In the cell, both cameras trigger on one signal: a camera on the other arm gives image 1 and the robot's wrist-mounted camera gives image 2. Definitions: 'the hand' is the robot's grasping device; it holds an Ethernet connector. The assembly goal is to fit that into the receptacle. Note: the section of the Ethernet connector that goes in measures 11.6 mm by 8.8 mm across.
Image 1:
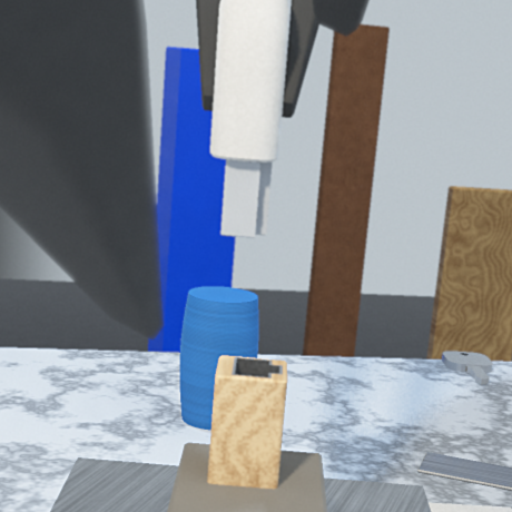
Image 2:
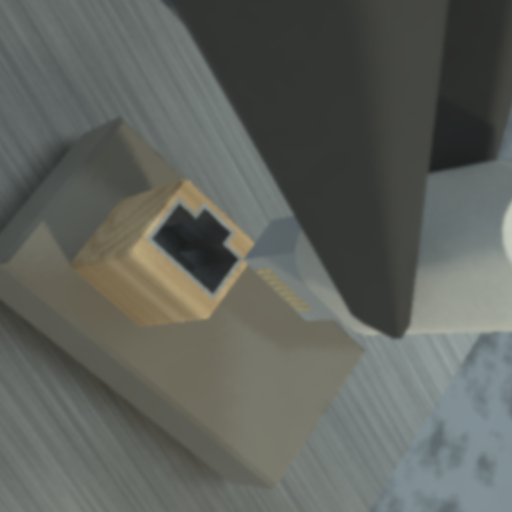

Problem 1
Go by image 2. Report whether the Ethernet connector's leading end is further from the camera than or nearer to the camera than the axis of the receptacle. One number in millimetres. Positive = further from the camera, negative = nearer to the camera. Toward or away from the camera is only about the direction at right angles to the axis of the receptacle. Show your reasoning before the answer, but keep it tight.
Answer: Image 2: leading end at (288, 270), receptacle at (196, 249)
Image 1: leading end at (239, 231), receptacle at (252, 367)
Let g be the gap along the axis, d the offset away from image 2's camera, and s the offset downward in image 2
s ≈ 5.2 mm
In image 2 it looks 10.5 mm out along the axis: 0.44 g + 0.9 d - 0.03 s = 10.5
In image 1 it looks 26.9 mm out along the axis: 0.96 g - 0.18 d - 0.23 s = 26.9
Solving: g = 28.8 mm, d = -2.3 mm
=> -2.3
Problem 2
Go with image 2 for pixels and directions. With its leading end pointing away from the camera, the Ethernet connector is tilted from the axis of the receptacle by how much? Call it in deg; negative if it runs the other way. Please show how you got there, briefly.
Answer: If it were straight, the Ethernet connector would be seen about 30° from end-on
It's seen about 31° from end-on
Its tail end leans 31 - 30 = 1° further from the camera, so its leading end points nearer to the camera
=> -1
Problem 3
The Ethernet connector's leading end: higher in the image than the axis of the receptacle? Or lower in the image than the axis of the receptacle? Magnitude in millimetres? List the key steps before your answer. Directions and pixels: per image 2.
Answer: Leading end at (288, 270), receptacle at (196, 249)
Gap along the axis ≈ 28.9 mm
Pushed straight in, it lands at (190, 286)
Its miss has a component of 36.0 px toward the bottom of the picture
Scale that way ≈ 6.98 px/mm
Offset = 36.0 / 6.98 = 5.2 mm
=> lower, 5.2 mm
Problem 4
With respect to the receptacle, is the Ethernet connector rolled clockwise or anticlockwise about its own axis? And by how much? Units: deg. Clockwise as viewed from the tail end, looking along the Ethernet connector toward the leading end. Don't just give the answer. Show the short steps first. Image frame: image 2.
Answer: Across its leading end, its midline runs from (256, 239) to (319, 301)
Matched to the receptacle, that would run from (256, 239) to (319, 301)
So it's rolled about 0°
=> 0°
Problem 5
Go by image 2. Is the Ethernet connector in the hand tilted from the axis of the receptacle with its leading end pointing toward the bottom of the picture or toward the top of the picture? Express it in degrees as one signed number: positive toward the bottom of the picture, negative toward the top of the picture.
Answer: -2
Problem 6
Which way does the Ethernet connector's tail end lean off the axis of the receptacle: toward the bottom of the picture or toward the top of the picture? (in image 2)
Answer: down
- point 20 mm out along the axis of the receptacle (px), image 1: (260, 274)
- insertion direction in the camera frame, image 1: [-0.09, 0.97, 0.24]
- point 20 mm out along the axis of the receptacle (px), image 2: (261, 234)
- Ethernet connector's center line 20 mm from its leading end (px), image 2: (379, 261)
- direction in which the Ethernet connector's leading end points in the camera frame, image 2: [-0.63, -0.06, 0.78]
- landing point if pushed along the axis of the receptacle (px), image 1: (228, 369)
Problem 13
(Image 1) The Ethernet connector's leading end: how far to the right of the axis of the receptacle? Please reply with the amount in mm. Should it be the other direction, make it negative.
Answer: -5.0
